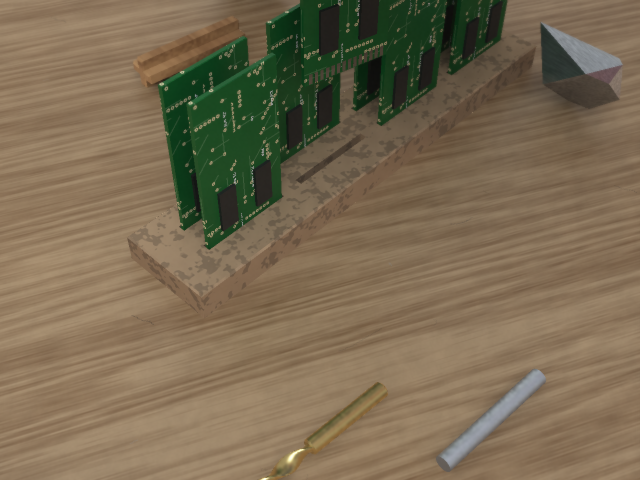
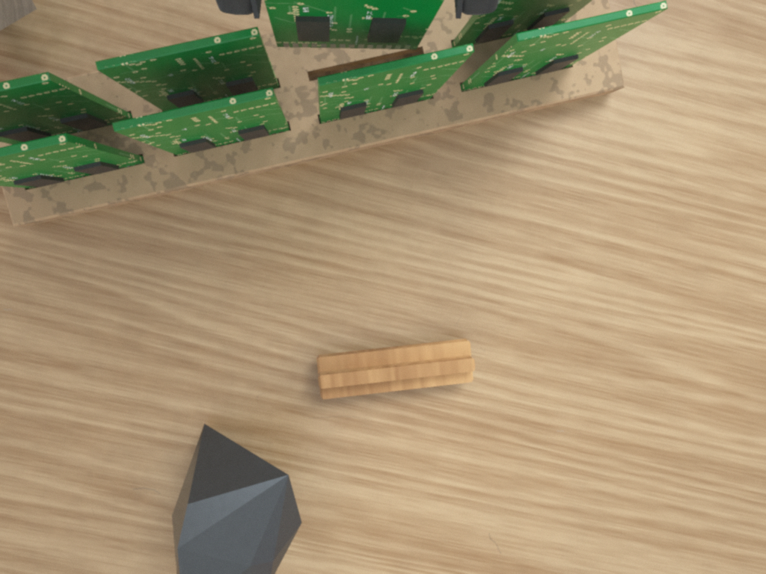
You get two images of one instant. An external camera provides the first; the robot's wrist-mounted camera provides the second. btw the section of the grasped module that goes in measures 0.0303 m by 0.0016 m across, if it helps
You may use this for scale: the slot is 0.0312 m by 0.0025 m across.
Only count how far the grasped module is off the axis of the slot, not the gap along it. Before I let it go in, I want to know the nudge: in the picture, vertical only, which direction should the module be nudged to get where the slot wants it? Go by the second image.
Up
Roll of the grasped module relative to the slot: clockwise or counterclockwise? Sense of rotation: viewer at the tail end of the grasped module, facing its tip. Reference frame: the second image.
clockwise
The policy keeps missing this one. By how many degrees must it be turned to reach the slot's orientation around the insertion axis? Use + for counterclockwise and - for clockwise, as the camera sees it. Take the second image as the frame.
13°
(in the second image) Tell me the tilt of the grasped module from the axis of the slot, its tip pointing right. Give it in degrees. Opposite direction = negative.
0
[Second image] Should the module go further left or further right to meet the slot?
right
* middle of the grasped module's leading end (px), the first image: (344,69)
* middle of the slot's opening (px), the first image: (331,157)
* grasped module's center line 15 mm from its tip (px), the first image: (345,27)
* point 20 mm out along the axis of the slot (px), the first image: (332,109)
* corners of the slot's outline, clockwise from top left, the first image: (295,180), (360,133), (366,136), (301,183)
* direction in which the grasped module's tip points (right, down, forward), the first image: [0.00, 0.68, 0.74]
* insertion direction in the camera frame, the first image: [0.00, 0.68, 0.74]
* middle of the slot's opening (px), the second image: (366,63)
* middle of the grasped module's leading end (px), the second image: (347,44)
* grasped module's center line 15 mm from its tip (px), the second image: (349,26)
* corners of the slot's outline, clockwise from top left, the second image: (307,71), (422,46), (424,55), (309,81)
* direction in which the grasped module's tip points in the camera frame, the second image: [-0.08, -0.11, 0.99]
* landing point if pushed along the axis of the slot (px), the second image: (343,73)
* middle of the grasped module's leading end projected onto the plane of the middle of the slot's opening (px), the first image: (342,147)
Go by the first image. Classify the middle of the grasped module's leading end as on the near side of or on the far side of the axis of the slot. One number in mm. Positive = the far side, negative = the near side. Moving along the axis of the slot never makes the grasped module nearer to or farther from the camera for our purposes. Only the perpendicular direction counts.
5
